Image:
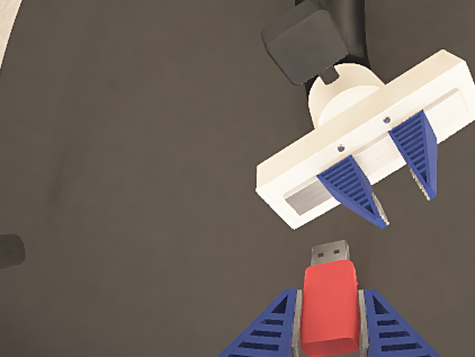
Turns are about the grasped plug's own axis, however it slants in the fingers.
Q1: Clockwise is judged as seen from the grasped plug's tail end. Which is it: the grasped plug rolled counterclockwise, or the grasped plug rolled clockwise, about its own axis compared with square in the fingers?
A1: Counterclockwise

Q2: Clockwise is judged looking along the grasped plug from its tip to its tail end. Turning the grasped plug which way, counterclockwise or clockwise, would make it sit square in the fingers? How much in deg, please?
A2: Counterclockwise, 16°

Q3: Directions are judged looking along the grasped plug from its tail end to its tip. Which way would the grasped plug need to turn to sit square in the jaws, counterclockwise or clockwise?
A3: Clockwise

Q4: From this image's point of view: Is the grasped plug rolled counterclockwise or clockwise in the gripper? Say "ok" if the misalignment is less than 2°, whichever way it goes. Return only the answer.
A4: Counterclockwise
